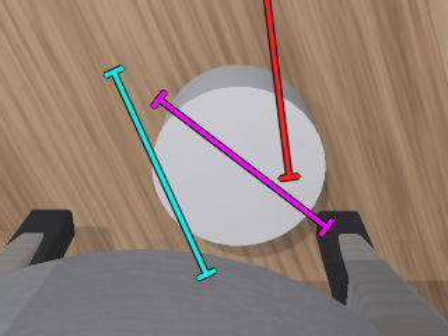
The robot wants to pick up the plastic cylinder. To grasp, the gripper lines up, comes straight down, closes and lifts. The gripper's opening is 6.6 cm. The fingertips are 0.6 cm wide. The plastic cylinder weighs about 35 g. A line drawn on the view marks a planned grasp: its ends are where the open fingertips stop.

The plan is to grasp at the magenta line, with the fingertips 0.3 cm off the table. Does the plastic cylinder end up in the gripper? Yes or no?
Yes
